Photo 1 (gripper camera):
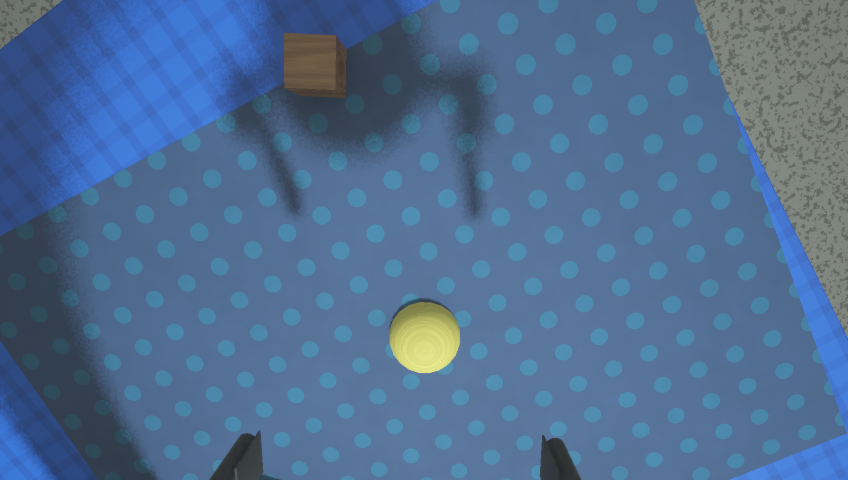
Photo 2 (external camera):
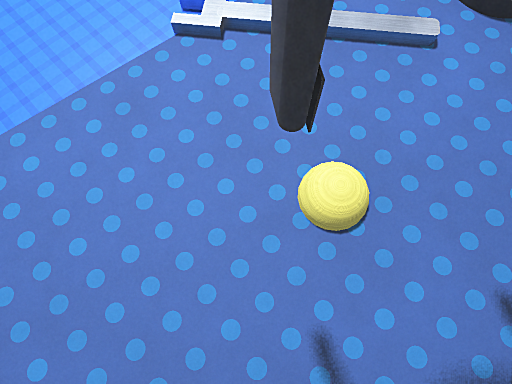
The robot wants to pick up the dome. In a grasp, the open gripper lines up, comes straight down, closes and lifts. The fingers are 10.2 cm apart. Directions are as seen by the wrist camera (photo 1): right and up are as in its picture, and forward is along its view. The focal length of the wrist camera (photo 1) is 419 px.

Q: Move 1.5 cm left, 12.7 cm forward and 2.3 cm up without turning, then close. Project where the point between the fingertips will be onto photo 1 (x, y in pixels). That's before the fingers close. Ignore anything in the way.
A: (389, 321)

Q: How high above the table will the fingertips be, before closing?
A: 1.6 cm

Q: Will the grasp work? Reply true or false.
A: false

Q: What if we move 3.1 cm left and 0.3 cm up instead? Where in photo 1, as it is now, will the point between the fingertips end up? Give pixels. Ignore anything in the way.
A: (317, 445)

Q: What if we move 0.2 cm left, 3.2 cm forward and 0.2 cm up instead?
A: (399, 412)
